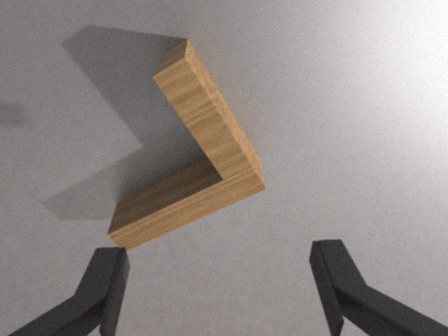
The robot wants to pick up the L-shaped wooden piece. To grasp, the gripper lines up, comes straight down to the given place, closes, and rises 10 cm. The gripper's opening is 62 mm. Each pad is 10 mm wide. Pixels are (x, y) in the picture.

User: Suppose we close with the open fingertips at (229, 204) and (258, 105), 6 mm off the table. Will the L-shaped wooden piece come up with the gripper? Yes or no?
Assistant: No
